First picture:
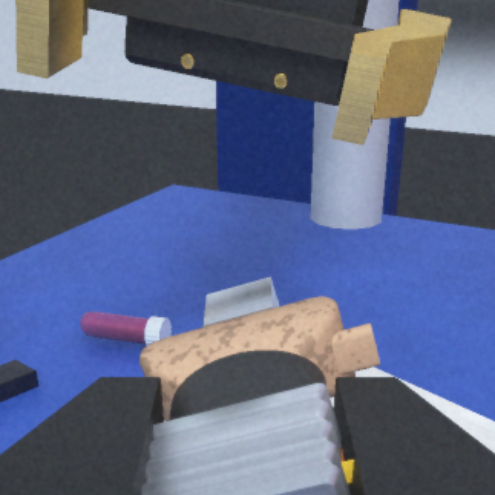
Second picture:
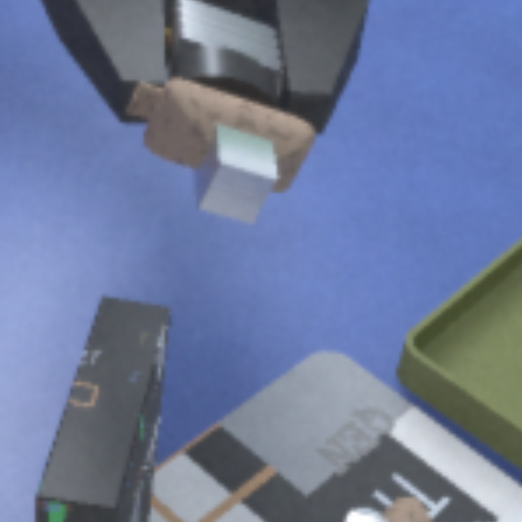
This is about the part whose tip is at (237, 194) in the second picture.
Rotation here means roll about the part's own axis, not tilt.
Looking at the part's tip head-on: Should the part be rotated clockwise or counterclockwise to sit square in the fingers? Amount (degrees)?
Counterclockwise, 17°
